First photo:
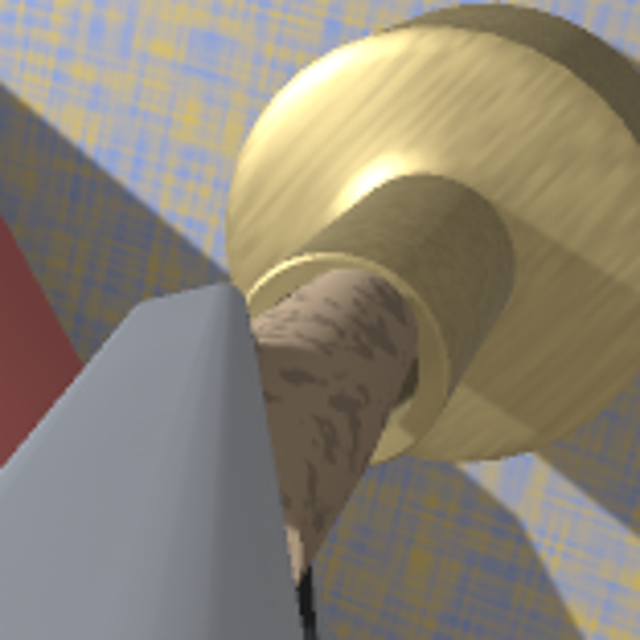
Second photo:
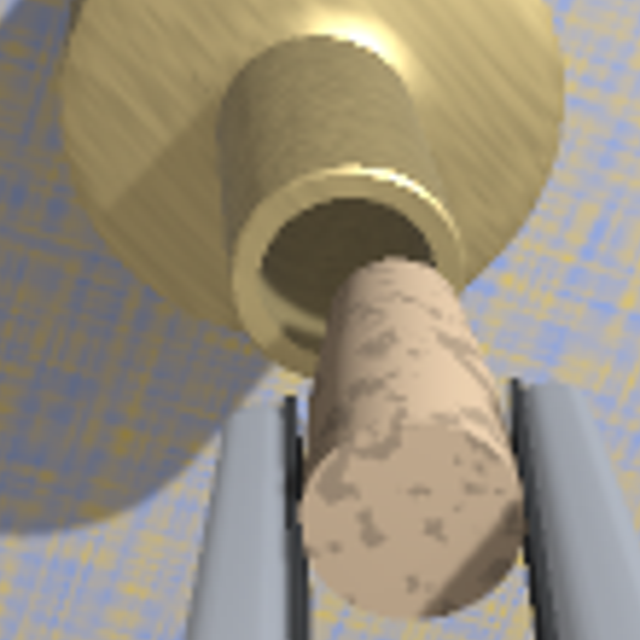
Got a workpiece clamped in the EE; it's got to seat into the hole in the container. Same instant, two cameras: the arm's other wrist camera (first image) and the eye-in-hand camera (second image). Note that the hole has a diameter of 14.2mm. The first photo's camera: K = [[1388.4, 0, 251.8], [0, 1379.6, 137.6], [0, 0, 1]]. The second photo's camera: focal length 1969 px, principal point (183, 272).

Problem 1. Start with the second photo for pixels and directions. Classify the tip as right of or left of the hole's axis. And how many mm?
right, 3.0 mm

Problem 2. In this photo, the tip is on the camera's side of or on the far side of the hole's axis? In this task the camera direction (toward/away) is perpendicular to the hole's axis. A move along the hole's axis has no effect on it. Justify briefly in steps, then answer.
The second photo: tip at (395, 320), hole at (347, 279)
The first photo: tip at (355, 328), hole at (336, 363)
Let g be the gap along the axis, d the offset away from the second photo's camera, and s the offset to the right in the second photo
s ≈ 3.0 mm
In the second photo it looks 4.0 mm out along the axis: 0.43 g + 0.9 d - 0.02 s = 4.0
In the first photo it looks -3.2 mm out along the axis: 0.43 g - 0.77 d - 0.48 s = -3.2
Solving: g = 2.1 mm, d = 3.5 mm
Answer: far side

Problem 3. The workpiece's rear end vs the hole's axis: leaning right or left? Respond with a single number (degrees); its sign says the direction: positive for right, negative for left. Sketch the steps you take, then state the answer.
Tip at (395, 320)
30 mm back along its center line: (410, 501)
If it were straight, that would be at (446, 520)
The difference has a component of 30.2 px left
At about 15.24 px/mm, that's 30.2 / 15.24 = 2.0 mm
Its rear end leans asin(2.0 / 30) = 4° that way, so its tip points right
Answer: -4

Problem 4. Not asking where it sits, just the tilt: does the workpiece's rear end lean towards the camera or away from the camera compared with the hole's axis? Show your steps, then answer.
If it were straight, the workpiece would be seen about 27° from end-on
It's seen about 23° from end-on
Its rear end leans 27 - 23 = 4° towards the camera, so its tip points away from the camera
Answer: towards

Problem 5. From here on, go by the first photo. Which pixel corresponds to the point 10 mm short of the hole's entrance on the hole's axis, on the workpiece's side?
(299, 404)

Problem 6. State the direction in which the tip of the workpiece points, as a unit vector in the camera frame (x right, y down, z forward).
[0.37, -0.25, 0.89]

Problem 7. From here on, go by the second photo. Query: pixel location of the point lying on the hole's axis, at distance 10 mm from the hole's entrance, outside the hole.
(359, 335)

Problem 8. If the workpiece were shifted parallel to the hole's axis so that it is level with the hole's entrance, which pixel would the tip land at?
(392, 309)

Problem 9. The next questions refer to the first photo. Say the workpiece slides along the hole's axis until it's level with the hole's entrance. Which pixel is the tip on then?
(362, 320)

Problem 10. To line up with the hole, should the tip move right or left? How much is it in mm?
left, 2.3 mm

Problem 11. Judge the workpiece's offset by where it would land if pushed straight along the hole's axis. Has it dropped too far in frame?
No

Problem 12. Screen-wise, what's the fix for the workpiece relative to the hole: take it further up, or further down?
Take it further down on the screen.
